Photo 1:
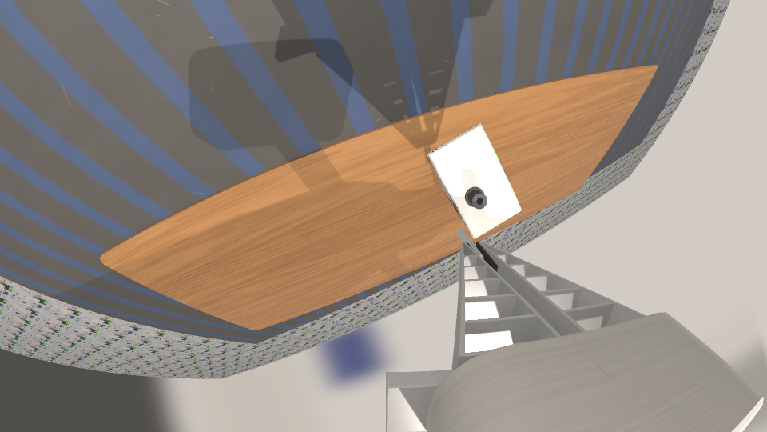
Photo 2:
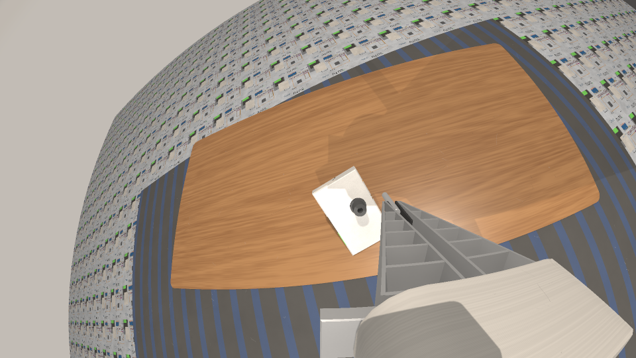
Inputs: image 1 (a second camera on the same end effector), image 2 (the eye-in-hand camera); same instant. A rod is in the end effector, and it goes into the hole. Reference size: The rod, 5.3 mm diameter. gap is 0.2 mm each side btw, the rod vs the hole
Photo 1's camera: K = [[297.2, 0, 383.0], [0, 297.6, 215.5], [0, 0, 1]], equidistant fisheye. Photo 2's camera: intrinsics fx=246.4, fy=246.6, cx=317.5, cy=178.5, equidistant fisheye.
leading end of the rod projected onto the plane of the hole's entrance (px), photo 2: (380, 190)
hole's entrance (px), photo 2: (360, 210)
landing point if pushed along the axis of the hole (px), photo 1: (455, 225)
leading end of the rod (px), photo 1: (459, 232)
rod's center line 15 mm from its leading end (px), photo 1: (465, 240)
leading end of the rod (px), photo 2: (384, 194)
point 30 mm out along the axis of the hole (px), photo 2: (365, 222)
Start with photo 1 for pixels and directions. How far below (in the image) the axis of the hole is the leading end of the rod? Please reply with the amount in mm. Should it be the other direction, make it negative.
+20
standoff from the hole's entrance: 16 mm
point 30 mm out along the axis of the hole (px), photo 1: (492, 212)
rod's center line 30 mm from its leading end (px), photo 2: (392, 205)
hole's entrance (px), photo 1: (479, 201)
